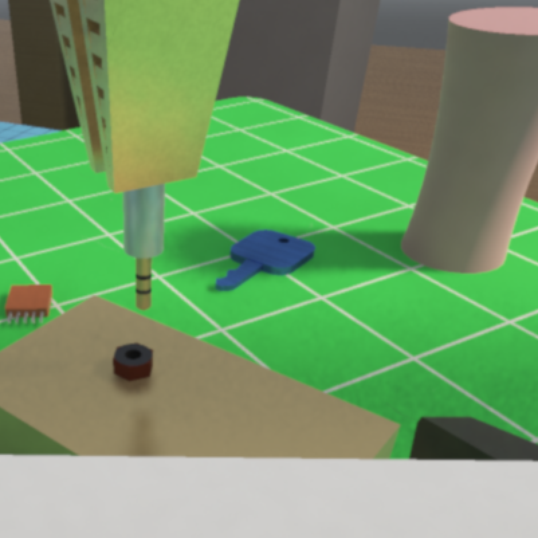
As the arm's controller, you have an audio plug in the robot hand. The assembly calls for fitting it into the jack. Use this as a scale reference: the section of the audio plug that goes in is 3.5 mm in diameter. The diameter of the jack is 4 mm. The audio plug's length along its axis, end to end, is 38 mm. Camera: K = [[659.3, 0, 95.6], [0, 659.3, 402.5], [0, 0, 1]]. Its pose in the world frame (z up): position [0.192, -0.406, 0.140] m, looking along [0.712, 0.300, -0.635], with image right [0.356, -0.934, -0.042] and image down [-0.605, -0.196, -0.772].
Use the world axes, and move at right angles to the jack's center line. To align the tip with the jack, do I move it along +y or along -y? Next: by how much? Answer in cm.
0.2 cm +y

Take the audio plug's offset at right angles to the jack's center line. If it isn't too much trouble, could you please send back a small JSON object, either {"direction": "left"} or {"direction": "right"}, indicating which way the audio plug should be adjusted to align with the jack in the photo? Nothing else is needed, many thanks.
{"direction": "left"}

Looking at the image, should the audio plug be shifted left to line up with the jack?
Yes

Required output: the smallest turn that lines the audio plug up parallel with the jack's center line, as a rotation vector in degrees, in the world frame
[0, 0, 0]

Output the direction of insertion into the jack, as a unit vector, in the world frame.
[0.00, 0.00, -1.00]

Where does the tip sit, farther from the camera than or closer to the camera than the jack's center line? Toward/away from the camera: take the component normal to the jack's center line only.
Farther

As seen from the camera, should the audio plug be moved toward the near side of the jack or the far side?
near

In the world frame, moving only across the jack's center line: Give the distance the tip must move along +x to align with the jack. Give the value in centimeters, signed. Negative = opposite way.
-0.2

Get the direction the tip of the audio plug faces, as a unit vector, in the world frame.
[0.00, 0.00, -1.00]

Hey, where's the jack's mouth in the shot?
(133, 354)

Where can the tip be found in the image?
(143, 307)

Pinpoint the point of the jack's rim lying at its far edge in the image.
(133, 349)

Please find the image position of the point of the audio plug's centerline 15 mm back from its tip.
(143, 244)

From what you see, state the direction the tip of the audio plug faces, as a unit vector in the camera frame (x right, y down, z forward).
[0.04, 0.77, 0.63]

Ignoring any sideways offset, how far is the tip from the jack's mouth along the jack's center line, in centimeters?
1.2 cm

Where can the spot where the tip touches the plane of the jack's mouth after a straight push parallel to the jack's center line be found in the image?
(143, 350)

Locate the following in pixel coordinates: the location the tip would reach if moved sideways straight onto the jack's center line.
(132, 311)
